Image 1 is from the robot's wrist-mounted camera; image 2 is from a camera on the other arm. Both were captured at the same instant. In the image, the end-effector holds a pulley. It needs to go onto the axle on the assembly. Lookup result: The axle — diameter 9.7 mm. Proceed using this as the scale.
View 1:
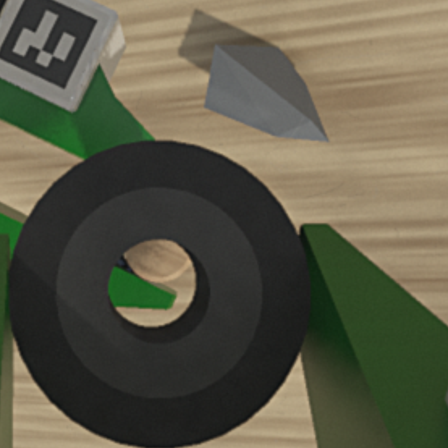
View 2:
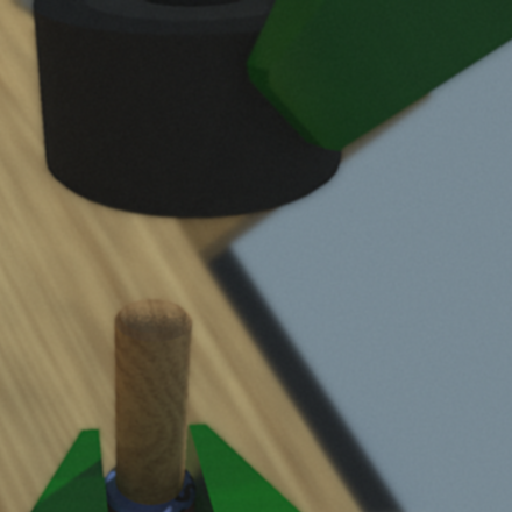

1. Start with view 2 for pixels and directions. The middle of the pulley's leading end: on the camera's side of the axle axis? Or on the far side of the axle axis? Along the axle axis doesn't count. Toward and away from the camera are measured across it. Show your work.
Leading end at [190, 158], axle at [153, 315]
Gap along the axis ≈ 20.3 mm
Pushed straight on, it lands at [182, 319]
Its miss has a component of 3.6 px towards the camera
Scale that way ≈ 4.26 px/mm
Offset = 3.6 / 4.26 = 0.8 mm
So: camera's side
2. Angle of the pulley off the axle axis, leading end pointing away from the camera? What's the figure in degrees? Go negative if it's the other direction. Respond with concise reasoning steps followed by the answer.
Leading end at [190, 158]
10 mm back along its center line: [192, 63]
If it were straight, that would be at [194, 62]
The difference has a component of 0.9 px towards the camera
At about 2.33 px/mm, that's 0.9 / 2.33 = 0.4 mm
Its back end leans asin(0.4 / 10) = 2° that way, so its leading end points away from the camera
So: 2
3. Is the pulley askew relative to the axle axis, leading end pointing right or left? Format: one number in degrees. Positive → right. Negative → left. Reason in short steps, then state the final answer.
Leading end at [190, 158]
10 mm back along its center line: [192, 63]
If it were straight, that would be at [194, 62]
The difference has a component of 1.9 px left
At about 10.02 px/mm, that's 1.9 / 10.02 = 0.2 mm
Its back end leans asin(0.2 / 10) = 1° that way, so its leading end points right
So: 1
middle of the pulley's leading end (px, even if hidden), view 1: [151, 280]
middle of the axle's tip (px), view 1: [159, 246]
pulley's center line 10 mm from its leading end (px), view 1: [155, 286]
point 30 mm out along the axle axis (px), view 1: [182, 267]
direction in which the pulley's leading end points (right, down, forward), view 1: [-0.01, 0.14, 0.99]
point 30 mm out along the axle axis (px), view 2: [159, 63]
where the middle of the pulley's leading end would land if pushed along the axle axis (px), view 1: [140, 265]
